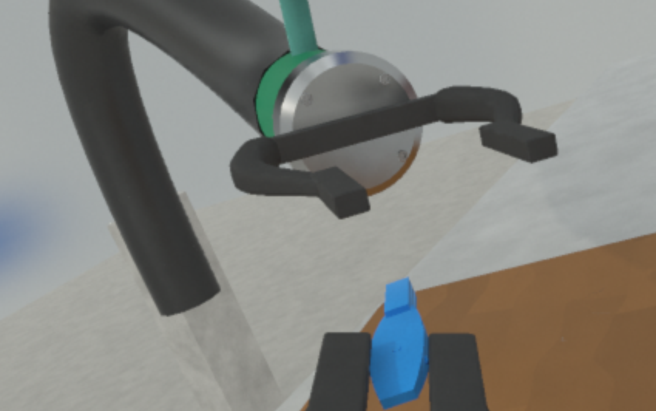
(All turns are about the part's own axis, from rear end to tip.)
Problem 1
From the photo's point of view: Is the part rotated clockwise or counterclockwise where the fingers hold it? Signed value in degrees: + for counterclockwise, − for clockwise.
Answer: 22
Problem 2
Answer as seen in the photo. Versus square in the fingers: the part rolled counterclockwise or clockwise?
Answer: Counterclockwise
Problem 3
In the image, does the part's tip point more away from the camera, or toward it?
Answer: Away
